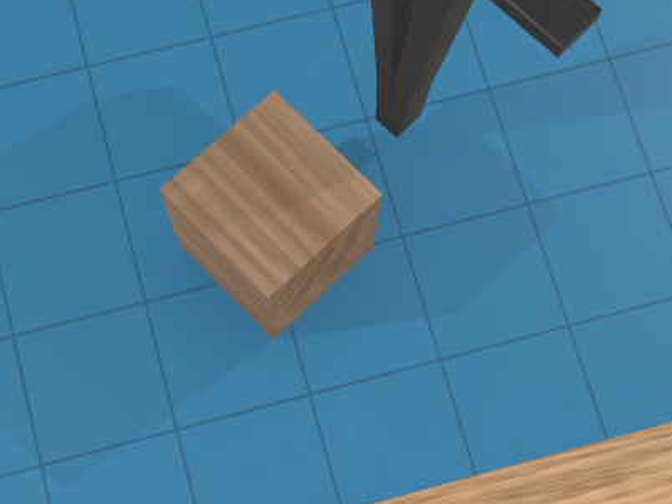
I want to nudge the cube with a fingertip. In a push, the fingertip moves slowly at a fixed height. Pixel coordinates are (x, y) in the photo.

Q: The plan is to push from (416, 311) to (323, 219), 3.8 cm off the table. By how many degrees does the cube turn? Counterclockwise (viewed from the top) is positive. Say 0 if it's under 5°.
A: 8
